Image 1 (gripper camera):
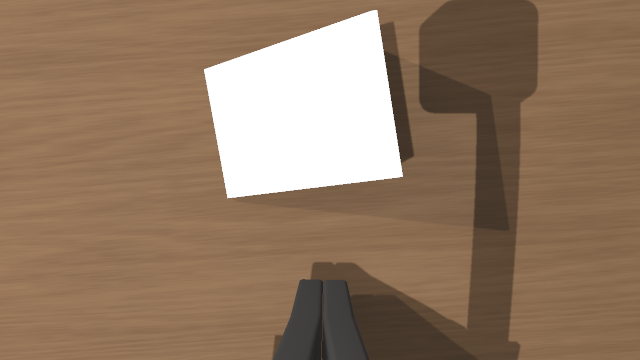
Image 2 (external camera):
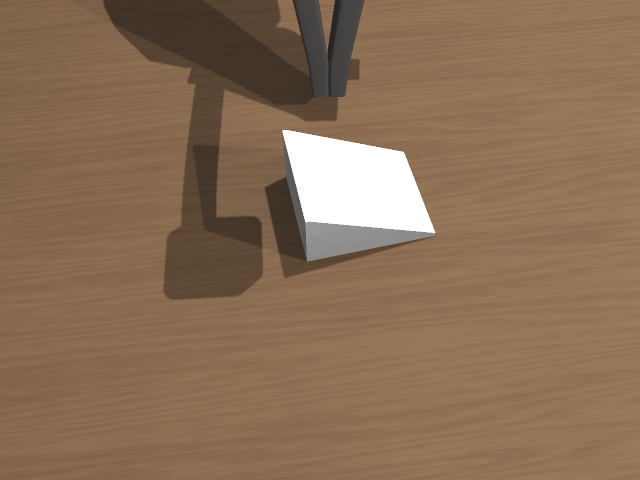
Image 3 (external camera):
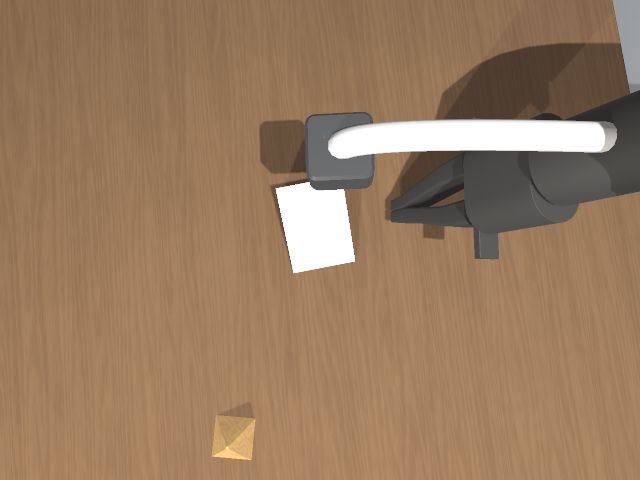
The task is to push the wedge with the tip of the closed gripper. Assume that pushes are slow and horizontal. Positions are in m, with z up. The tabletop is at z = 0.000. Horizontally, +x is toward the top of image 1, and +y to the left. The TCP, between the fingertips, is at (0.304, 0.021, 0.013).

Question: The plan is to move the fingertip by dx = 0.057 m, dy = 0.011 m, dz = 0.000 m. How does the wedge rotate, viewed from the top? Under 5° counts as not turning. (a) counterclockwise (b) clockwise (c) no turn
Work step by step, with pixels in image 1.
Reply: The push goes from (322, 302) to (296, 164).
In image 1, it goes mostly up.
The center of mass is at (318, 114).
The push's line passes left of the center of mass.
Pushing up, left of the center of mass, turns it clockwise.
Answer: b

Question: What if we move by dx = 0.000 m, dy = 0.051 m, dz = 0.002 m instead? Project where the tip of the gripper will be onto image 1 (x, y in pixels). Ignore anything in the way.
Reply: (197, 303)
